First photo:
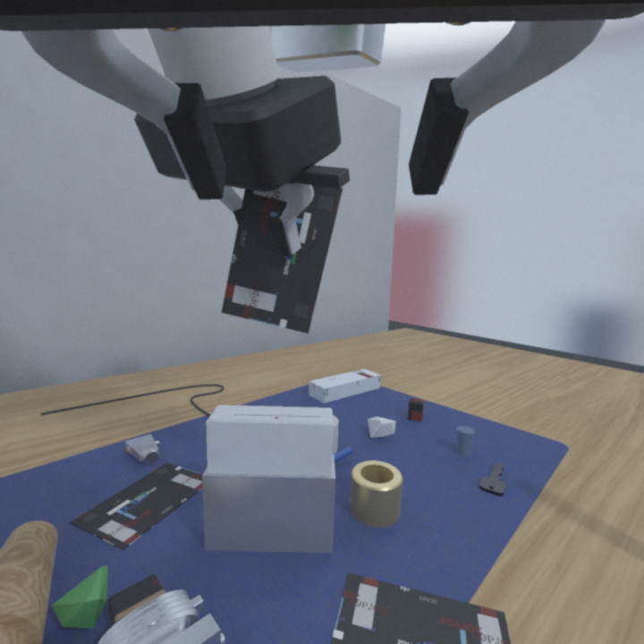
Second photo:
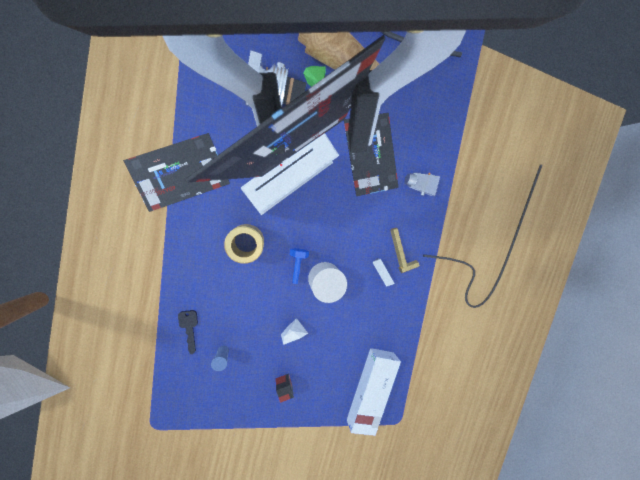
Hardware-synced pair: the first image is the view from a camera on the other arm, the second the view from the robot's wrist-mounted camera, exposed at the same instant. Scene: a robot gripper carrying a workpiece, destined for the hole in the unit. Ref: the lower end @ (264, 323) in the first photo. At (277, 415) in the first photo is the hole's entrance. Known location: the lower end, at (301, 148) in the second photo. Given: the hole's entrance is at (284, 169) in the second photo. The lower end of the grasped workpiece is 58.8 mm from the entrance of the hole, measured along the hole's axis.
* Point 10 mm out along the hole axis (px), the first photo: (277, 400)
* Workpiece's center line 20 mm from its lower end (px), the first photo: (271, 291)
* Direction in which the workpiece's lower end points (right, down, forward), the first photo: [-0.23, 0.96, 0.18]
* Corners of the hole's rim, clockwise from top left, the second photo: (255, 189), (311, 148), (313, 150), (256, 191)
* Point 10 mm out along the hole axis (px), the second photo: (285, 168)
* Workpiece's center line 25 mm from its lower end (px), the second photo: (298, 143)
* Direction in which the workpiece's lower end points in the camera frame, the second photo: [-0.01, -0.25, 0.97]
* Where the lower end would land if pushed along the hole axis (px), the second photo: (292, 163)
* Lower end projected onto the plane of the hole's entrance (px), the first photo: (264, 415)
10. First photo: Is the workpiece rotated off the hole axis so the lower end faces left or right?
Left
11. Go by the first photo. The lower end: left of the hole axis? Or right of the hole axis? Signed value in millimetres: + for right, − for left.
-8.0
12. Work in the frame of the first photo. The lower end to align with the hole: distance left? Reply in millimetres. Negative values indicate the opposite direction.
-8.0
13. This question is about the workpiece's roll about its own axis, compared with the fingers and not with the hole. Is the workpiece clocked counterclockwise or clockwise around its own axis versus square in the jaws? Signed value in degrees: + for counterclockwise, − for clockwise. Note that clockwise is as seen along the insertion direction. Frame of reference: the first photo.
32
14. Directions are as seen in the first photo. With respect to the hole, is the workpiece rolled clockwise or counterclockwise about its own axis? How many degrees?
2° clockwise
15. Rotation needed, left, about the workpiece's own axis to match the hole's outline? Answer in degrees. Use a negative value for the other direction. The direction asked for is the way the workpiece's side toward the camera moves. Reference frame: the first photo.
-2
